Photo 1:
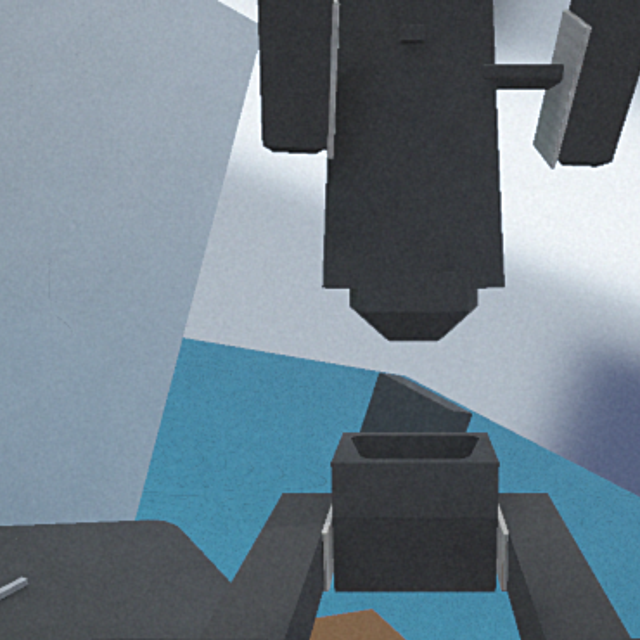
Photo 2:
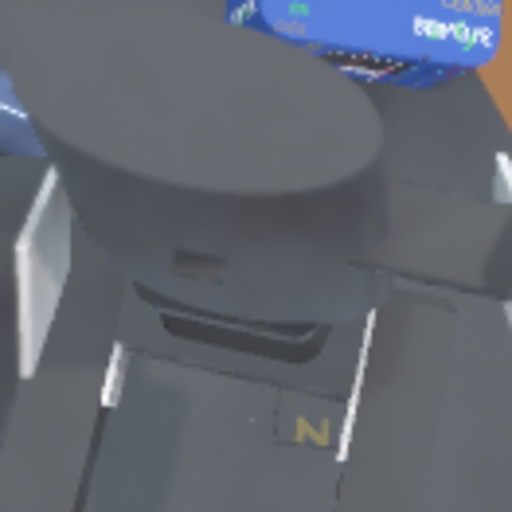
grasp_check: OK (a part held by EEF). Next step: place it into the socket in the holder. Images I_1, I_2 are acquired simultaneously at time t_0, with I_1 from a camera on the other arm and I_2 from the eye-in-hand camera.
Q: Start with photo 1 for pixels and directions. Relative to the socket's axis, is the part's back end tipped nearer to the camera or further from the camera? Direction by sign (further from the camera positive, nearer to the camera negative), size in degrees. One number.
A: 0
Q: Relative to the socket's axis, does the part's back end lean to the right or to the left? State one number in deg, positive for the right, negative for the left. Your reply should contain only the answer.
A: 0
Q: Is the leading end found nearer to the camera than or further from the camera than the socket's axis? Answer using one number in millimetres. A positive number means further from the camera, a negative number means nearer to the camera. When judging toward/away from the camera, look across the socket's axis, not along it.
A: +0.1
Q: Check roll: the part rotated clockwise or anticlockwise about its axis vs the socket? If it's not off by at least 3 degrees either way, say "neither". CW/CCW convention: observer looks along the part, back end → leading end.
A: neither
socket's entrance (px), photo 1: (415, 446)
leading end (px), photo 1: (413, 339)
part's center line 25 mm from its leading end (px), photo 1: (413, 203)
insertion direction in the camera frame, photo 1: [0.00, 0.97, 0.22]
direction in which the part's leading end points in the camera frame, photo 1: [0.00, 0.97, 0.22]
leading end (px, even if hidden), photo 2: (243, 258)
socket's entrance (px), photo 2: (251, 281)
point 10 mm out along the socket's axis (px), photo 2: (248, 271)
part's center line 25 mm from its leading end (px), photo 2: (233, 226)
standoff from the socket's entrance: 21.2 mm
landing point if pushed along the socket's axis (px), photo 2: (249, 279)
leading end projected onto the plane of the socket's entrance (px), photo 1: (413, 446)
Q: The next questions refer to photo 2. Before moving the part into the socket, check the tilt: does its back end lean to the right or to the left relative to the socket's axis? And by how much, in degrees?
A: 0 degrees
